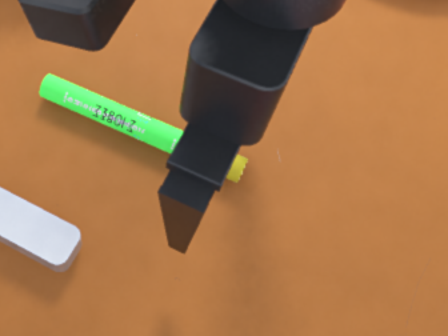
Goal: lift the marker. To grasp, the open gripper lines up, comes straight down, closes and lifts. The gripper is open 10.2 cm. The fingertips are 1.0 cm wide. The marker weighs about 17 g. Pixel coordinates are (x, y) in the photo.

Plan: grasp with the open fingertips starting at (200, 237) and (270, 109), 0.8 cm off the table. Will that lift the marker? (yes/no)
yes
